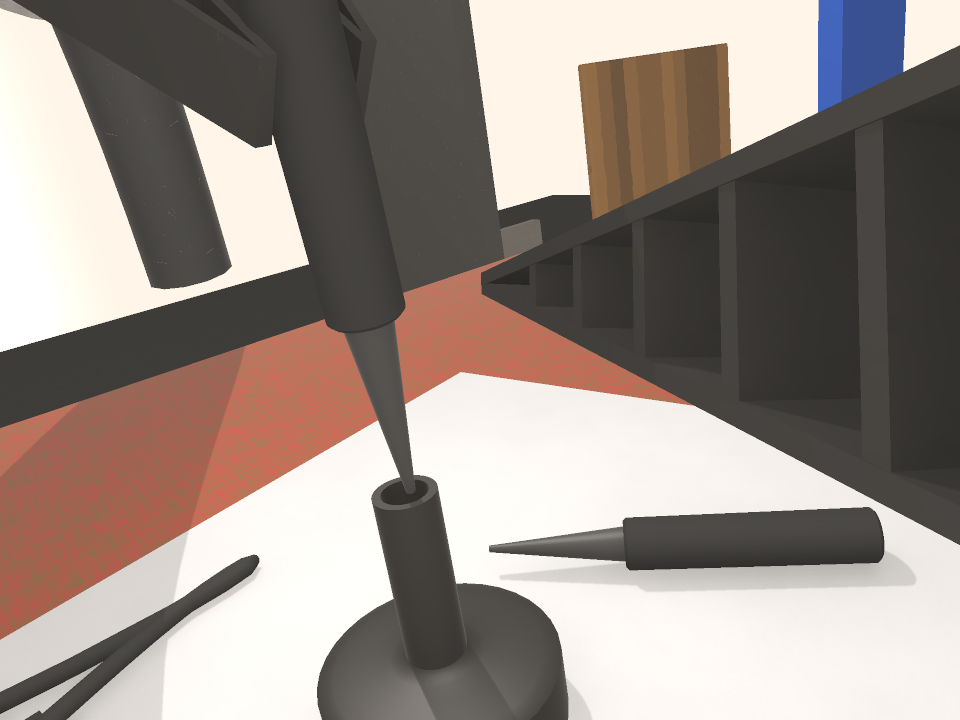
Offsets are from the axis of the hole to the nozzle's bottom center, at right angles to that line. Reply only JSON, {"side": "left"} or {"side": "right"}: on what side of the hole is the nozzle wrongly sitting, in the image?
{"side": "right"}

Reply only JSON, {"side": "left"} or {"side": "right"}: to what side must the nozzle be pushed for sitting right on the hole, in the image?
{"side": "left"}

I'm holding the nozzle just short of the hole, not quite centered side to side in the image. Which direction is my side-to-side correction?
Leftward.

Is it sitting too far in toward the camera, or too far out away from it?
Too far in toward the camera

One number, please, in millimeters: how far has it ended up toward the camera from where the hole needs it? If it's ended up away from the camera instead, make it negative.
+2.4 mm

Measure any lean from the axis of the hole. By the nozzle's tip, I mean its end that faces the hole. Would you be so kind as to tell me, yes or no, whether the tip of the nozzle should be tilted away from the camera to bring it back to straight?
No

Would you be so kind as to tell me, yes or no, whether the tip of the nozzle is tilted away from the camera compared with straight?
Yes

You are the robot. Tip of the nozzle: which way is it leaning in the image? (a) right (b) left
a

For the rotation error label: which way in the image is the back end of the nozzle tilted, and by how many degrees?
Left, 2°
